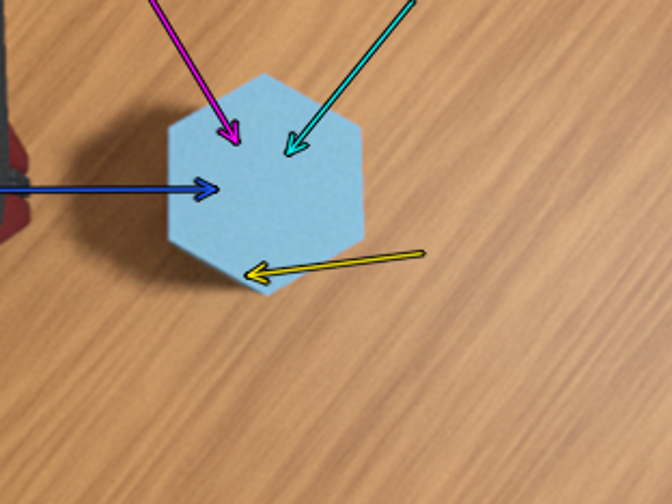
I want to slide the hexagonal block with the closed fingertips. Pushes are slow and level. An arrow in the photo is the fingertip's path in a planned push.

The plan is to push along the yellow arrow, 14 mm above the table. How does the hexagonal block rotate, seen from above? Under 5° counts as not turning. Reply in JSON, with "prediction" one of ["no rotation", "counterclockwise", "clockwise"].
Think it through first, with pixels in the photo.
The push goes from [422, 253] to [248, 275].
In the photo, it goes mostly left.
The center of mass is at [257, 192]. Projected to the push's height, it's at [254, 195].
The push's line passes below the center of mass.
Pushing left, below the center of mass, turns it clockwise.
Answer: {"prediction": "clockwise"}
